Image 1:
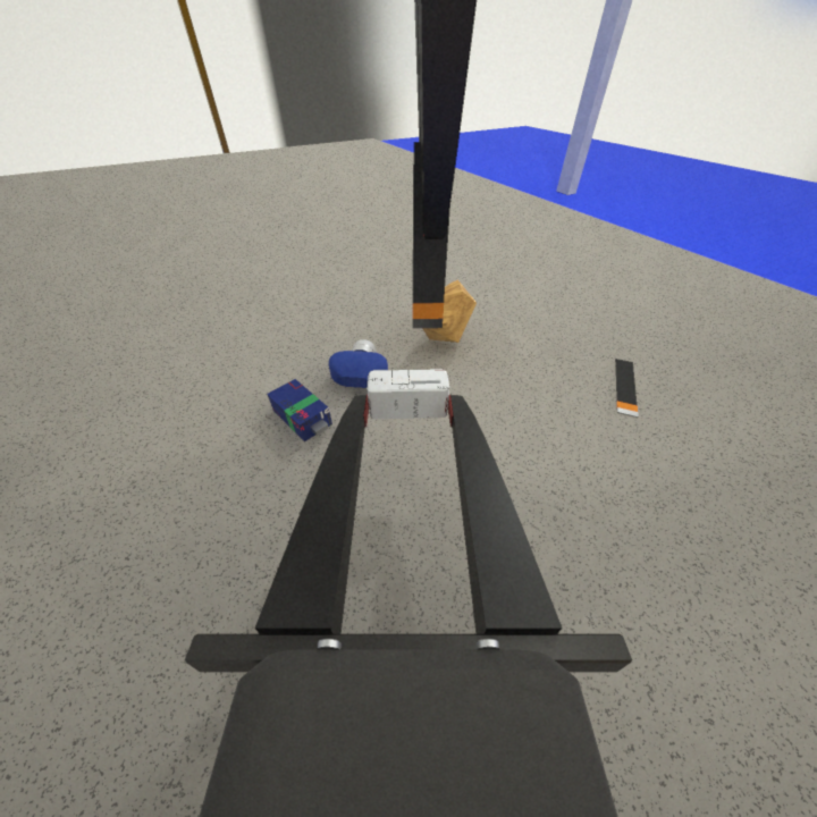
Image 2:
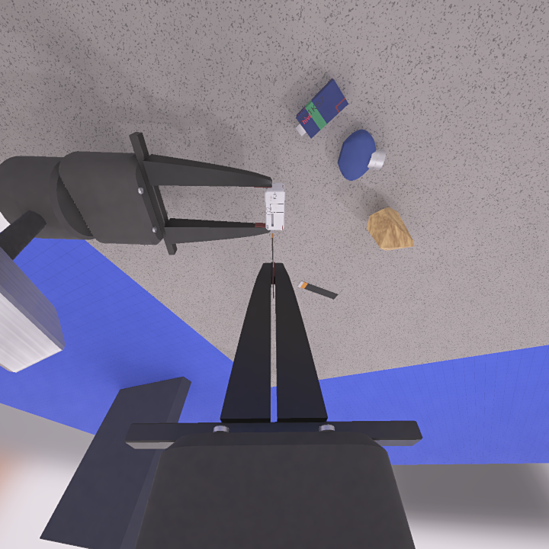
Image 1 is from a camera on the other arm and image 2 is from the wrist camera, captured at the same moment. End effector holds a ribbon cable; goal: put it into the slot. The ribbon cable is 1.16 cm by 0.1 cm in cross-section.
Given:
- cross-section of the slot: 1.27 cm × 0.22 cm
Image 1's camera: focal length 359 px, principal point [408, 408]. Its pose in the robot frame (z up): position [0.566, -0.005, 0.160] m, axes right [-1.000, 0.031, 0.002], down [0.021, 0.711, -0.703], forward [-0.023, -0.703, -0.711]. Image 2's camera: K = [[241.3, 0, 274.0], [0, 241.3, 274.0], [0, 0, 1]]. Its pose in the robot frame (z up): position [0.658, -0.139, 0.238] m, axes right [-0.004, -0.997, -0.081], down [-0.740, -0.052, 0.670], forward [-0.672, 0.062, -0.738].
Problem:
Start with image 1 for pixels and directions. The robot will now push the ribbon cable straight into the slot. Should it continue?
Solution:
Yes. It's lined up and straight, so push it straight in.
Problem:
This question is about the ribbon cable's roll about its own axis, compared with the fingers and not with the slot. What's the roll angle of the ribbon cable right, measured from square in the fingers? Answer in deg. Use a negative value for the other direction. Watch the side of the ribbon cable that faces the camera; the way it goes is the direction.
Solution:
0
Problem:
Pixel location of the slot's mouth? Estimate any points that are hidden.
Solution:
[425, 381]
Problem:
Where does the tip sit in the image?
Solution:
[427, 327]
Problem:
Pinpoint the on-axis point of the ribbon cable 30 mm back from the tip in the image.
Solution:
[430, 245]
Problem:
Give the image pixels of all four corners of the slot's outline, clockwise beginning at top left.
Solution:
[410, 380], [439, 380], [440, 383], [410, 383]
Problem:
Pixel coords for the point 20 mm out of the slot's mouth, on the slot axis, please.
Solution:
[426, 340]
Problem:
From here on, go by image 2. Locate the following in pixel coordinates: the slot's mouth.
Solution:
[272, 220]
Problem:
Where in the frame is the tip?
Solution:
[272, 236]
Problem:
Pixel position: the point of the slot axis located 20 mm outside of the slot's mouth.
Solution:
[272, 232]
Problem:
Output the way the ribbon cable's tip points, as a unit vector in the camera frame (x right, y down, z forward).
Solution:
[-0.02, -0.67, 0.74]
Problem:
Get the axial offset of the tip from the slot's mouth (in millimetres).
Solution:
25.6 mm
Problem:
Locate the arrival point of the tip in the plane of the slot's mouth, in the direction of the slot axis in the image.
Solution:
[272, 220]
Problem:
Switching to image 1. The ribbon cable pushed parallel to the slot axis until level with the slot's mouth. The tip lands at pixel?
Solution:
[425, 381]
